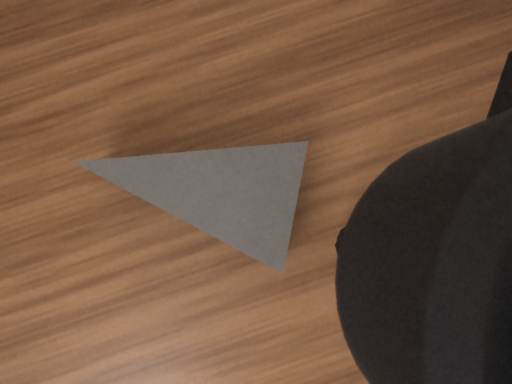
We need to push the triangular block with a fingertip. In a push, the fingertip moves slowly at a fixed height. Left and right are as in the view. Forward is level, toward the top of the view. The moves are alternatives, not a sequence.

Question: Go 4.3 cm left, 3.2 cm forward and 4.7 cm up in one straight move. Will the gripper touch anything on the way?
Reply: No

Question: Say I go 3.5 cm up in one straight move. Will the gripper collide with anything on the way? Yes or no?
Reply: No

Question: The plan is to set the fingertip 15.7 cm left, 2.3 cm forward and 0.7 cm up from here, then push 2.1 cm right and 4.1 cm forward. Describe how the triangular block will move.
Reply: It slides, and turns clockwise by about 20° (seen from above).

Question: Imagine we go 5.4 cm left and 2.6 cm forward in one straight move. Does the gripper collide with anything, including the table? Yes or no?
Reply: Yes

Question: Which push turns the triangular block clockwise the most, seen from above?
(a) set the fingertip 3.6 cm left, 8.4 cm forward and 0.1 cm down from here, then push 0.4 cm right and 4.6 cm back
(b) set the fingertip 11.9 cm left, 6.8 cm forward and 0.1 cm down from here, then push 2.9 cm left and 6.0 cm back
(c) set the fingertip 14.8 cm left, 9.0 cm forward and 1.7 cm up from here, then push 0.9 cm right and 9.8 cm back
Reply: (a)

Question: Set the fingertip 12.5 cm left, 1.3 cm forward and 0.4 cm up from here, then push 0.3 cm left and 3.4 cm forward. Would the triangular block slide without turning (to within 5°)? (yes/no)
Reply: no

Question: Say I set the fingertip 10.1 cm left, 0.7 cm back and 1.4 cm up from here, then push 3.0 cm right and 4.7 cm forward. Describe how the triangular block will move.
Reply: It slides, and turns clockwise by about 20° (seen from above).

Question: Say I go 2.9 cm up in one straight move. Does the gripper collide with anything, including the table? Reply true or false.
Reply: false

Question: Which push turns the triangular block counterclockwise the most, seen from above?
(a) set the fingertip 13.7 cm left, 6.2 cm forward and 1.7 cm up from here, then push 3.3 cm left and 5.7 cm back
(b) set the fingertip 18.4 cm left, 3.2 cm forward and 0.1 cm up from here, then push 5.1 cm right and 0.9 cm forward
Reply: (a)
